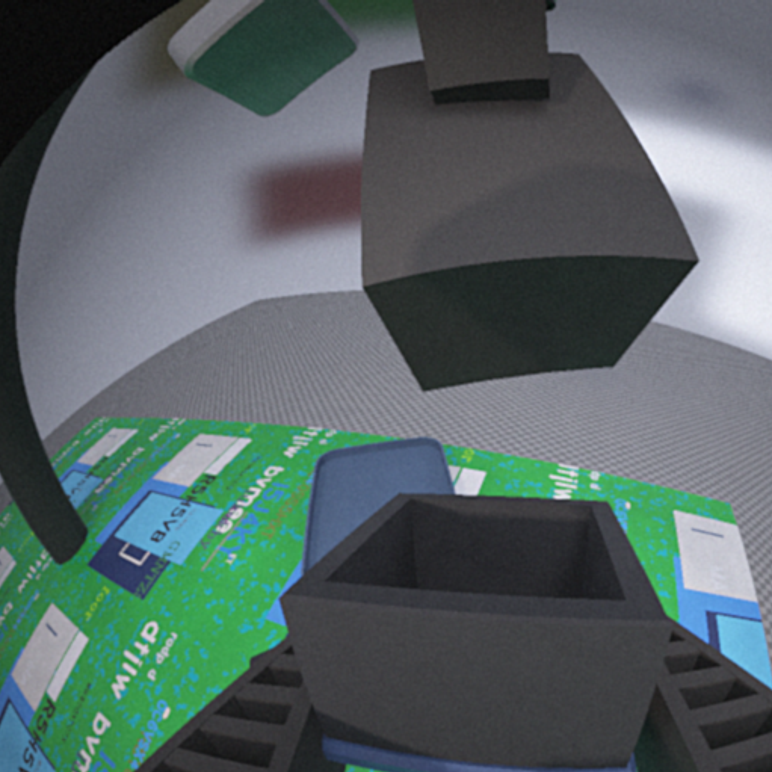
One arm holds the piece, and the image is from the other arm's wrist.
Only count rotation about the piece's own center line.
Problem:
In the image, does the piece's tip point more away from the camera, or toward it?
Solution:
Toward
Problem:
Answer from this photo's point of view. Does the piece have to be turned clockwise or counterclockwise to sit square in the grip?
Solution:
Counterclockwise
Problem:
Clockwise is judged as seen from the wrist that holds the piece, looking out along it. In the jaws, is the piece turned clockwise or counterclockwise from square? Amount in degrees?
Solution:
Counterclockwise, 10°
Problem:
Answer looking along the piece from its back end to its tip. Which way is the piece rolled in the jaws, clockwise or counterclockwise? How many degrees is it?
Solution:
Counterclockwise, 10°
